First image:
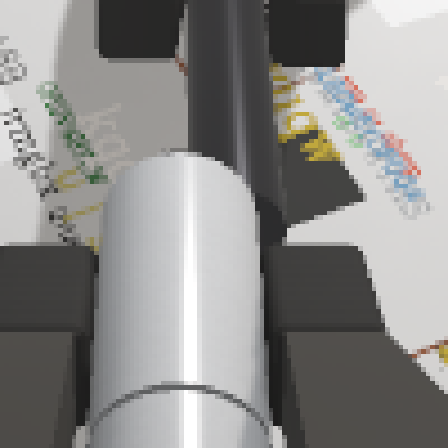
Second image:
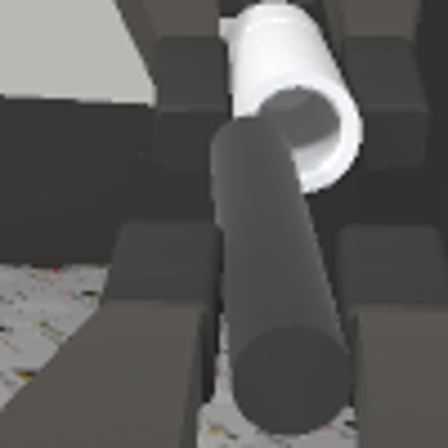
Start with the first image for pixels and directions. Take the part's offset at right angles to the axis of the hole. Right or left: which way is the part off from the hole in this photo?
It's off to the right.

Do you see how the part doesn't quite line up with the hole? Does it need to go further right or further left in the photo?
It needs to go further left.

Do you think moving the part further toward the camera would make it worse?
No

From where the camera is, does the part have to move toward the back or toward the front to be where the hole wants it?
front

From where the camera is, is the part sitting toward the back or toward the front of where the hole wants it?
back
